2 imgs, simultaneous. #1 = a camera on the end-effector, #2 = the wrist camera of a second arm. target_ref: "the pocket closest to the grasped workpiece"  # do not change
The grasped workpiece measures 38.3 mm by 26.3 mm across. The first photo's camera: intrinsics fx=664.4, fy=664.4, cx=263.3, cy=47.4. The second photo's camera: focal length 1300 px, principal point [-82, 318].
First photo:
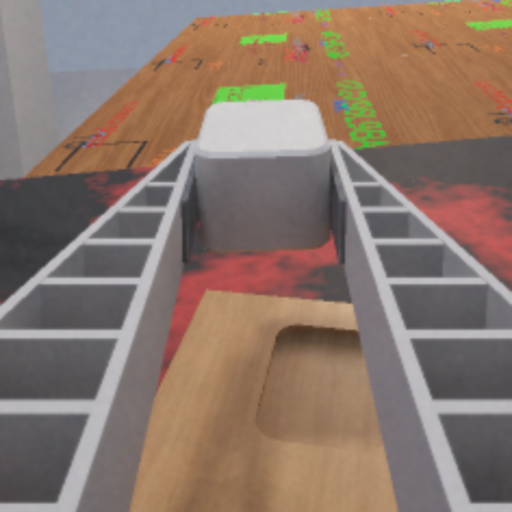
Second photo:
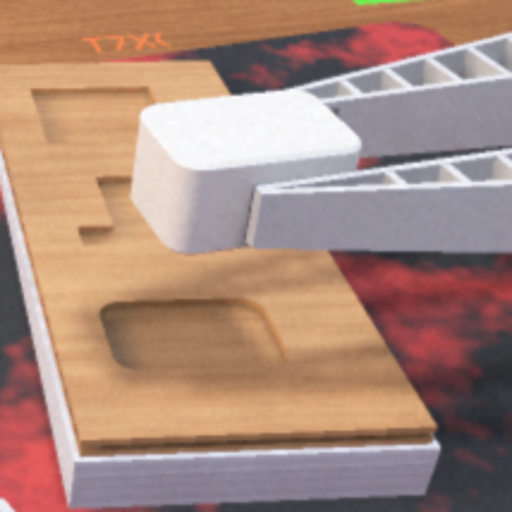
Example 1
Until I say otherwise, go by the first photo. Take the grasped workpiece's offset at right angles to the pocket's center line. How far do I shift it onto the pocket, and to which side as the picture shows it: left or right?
14 mm to the right

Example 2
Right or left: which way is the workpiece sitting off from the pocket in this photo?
left

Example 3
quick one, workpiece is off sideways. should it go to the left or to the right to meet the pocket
to the right

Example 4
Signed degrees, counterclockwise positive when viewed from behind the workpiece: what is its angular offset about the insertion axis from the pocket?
+10

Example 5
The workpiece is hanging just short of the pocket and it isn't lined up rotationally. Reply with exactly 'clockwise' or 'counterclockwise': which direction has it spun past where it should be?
counterclockwise

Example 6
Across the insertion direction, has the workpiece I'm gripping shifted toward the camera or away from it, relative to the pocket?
It has shifted away from the camera.

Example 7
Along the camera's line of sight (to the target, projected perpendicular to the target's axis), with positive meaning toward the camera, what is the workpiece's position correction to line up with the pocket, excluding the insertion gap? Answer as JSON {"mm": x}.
{"mm": 1}

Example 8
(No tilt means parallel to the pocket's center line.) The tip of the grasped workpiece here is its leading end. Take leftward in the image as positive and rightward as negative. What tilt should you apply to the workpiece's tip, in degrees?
2°
